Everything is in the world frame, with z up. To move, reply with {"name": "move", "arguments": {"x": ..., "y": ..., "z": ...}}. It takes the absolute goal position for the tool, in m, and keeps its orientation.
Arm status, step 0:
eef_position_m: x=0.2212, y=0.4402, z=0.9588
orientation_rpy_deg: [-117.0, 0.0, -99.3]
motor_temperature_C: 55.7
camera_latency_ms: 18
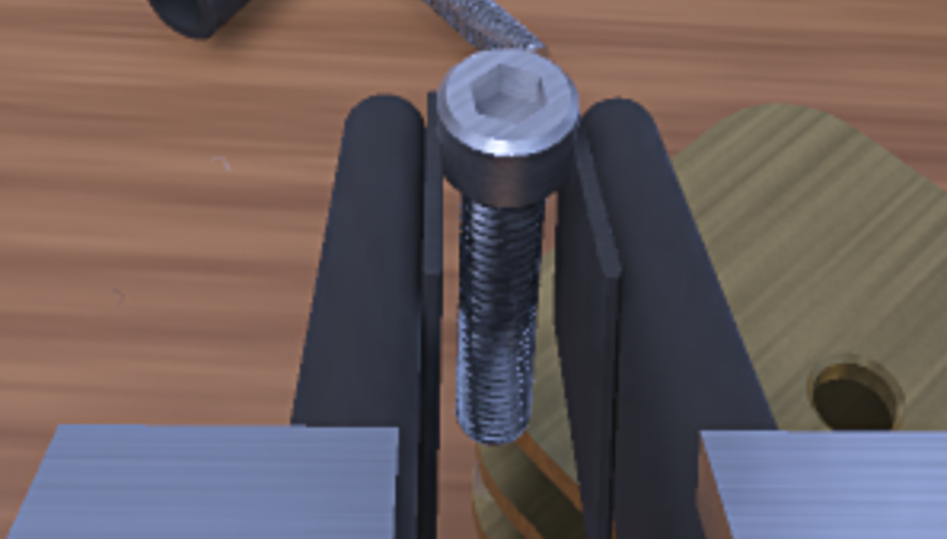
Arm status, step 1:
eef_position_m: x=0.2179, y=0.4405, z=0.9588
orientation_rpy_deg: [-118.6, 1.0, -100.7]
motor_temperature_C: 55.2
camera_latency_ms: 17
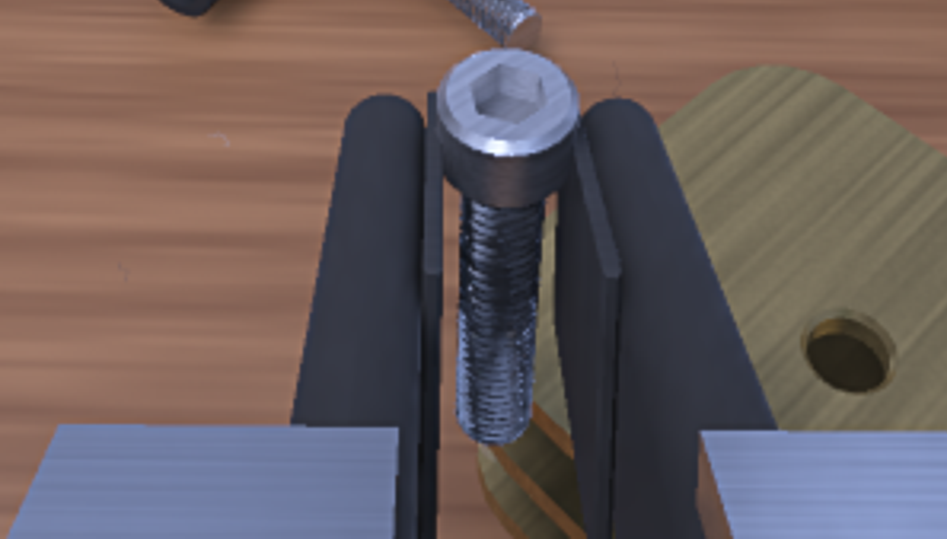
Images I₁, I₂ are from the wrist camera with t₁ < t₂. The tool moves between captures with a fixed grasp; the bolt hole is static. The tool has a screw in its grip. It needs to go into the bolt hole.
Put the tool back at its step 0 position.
{"name": "move", "arguments": {"x": 0.2212, "y": 0.4402, "z": 0.9588}}
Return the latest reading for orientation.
[-118.6, 1.0, -100.7]
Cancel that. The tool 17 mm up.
{"name": "move", "arguments": {"x": 0.2179, "y": 0.4405, "z": 0.9758}}
